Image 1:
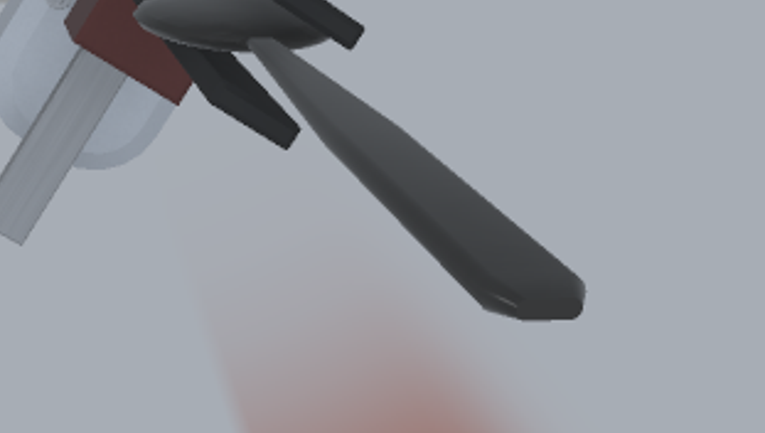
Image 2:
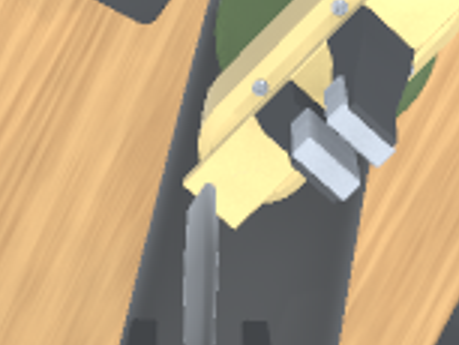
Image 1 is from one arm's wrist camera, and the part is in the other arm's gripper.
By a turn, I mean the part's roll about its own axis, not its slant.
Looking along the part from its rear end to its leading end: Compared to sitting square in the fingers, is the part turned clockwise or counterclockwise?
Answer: Clockwise

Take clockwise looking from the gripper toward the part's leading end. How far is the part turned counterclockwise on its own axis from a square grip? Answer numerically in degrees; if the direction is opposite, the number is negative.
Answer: -32

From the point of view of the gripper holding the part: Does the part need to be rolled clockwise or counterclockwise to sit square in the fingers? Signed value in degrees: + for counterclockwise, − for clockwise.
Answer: 32

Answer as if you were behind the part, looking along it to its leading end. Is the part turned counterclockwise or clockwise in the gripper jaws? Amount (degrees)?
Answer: Clockwise, 32 deg
